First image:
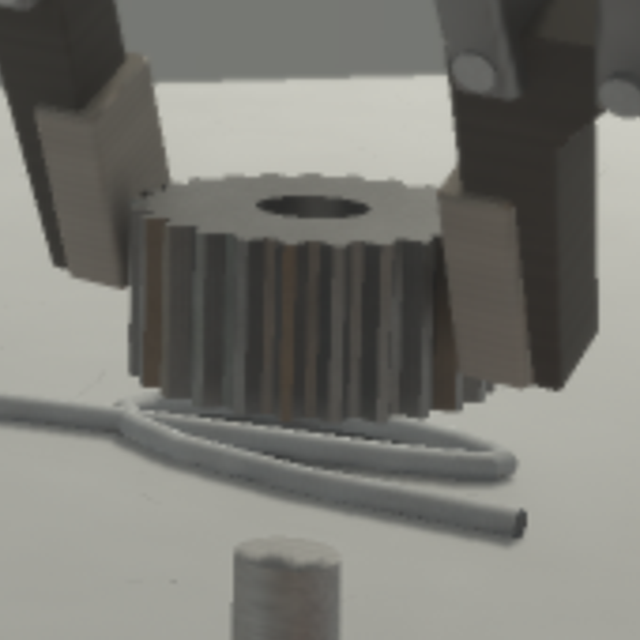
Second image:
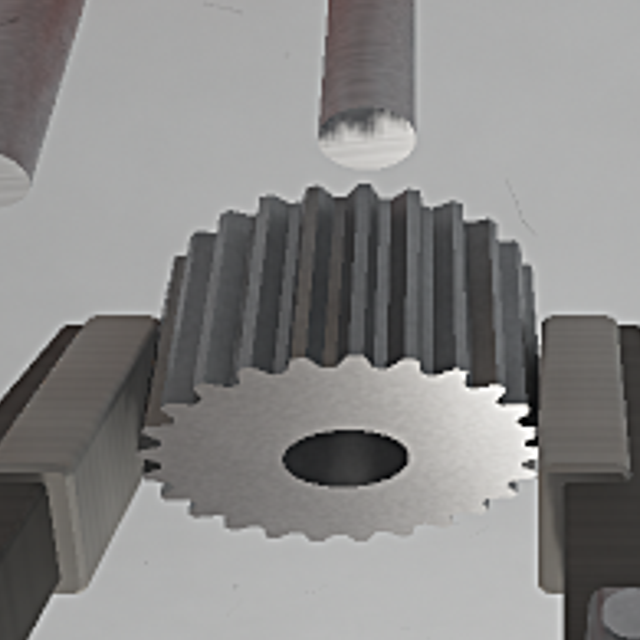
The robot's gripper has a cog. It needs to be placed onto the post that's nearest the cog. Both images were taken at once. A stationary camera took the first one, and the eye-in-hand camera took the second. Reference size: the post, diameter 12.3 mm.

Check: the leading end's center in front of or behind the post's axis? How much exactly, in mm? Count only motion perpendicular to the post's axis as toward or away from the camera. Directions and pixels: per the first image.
Behind, 2.1 mm
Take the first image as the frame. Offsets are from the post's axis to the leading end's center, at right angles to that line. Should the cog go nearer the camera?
Yes
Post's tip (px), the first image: x=287, y=553
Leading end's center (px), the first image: x=309, y=373
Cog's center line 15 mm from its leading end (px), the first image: x=312, y=246
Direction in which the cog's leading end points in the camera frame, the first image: [0.00, 0.99, 0.13]
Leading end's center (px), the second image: x=355, y=295
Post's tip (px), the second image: x=366, y=139
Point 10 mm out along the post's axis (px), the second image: x=364, y=203
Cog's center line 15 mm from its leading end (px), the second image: x=348, y=417
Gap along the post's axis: 20.9 mm
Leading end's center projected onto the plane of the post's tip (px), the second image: x=361, y=154
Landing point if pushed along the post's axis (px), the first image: x=306, y=549
